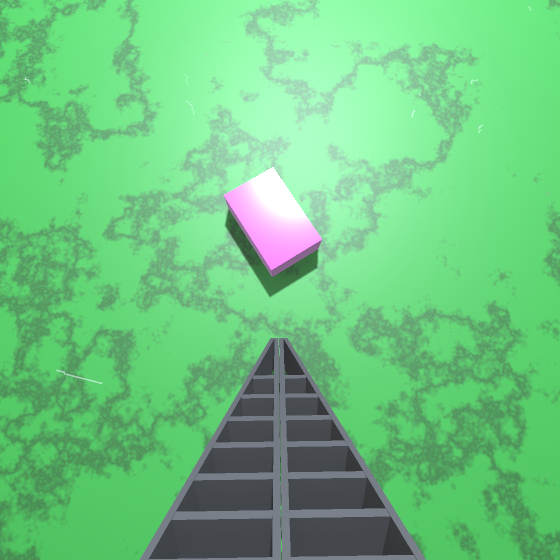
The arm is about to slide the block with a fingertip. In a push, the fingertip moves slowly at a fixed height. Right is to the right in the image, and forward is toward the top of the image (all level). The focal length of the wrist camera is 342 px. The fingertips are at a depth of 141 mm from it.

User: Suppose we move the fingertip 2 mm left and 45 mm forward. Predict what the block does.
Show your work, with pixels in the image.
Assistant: The push goes from (279, 352) to (273, 246).
In the image, it goes mostly up.
The center of mass is at (272, 222).
The push's line passes through the center of mass.
Pushing up, through the center of mass, slides it with almost no turn.
Answer: It slides along with almost no turn.

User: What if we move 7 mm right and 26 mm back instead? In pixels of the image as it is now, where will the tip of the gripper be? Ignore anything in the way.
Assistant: (296, 418)
